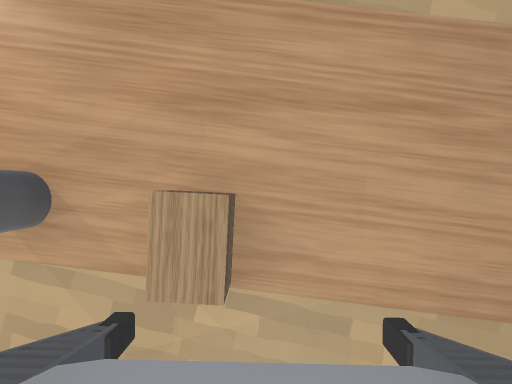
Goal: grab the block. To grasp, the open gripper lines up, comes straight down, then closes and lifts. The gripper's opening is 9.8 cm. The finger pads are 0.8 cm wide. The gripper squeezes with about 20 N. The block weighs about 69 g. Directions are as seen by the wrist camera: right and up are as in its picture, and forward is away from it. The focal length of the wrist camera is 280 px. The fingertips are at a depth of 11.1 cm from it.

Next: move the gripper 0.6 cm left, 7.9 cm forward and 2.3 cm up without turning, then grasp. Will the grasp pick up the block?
No.
